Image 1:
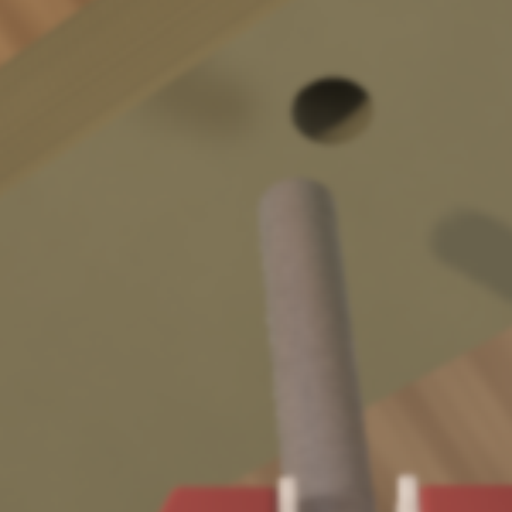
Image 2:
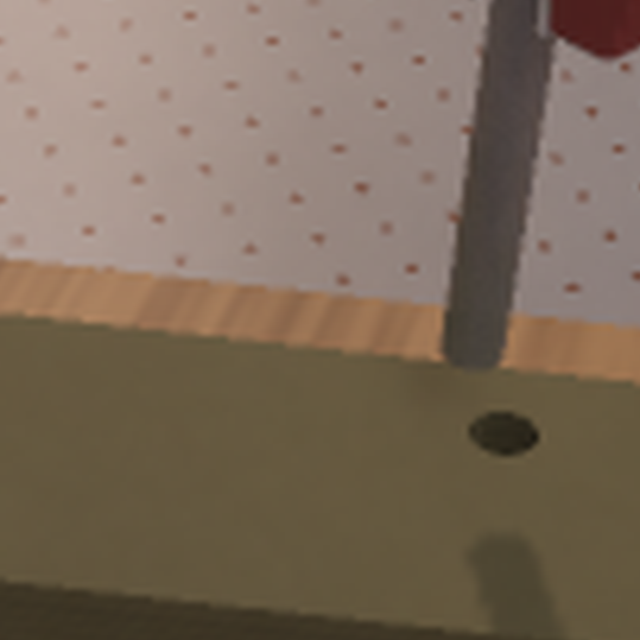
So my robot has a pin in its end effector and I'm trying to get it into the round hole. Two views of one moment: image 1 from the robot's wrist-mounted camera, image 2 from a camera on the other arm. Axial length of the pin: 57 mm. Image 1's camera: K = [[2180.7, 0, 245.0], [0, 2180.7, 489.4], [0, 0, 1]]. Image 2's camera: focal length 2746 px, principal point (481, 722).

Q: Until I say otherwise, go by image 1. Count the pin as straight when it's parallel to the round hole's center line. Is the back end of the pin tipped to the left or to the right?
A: right
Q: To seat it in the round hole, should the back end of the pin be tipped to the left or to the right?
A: left
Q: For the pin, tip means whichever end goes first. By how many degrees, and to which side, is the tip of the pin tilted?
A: 3° to the left
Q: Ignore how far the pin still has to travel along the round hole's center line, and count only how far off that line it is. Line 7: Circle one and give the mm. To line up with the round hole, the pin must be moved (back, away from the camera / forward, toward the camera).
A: Forward, toward the camera, 2.1 mm
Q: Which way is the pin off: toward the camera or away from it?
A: Away from the camera, 2.1 mm.
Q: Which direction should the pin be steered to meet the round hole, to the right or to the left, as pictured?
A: It should be steered to the right.
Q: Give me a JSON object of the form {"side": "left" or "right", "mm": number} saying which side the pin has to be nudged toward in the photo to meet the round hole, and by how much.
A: {"side": "right", "mm": 2.9}
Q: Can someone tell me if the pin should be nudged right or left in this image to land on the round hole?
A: It should be nudged right.
